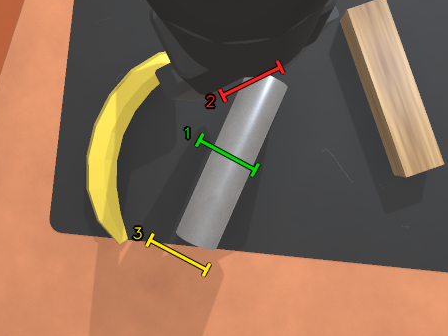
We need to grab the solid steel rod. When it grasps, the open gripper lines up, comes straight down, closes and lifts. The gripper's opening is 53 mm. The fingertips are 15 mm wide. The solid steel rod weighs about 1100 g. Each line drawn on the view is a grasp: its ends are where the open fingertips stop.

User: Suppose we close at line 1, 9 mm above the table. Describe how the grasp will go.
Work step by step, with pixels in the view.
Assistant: Open fingertips: (199, 140) and (255, 169)
Way in: clear.
The fingers overlap it by 27 mm from their tips.
Width at the pads: 36 mm
Once gripped, the pads press on it head-on.
Weight: about 1100 g
Center of mass: (232, 158), 1 mm horizontally from the middle of where it's gripped
The pads can hold that.
Answer: It's held firmly, and lifts cleanly.
